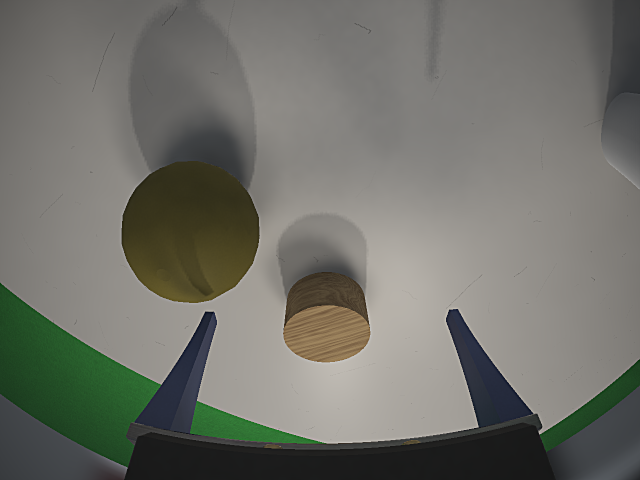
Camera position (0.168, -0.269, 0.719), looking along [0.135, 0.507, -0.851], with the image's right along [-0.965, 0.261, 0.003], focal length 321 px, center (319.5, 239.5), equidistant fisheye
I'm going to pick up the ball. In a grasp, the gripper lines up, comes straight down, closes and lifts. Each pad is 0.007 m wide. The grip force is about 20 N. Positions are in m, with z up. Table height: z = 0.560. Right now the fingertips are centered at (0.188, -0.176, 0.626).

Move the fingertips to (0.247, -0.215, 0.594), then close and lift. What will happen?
It's held firmly, and lifts cleanly.
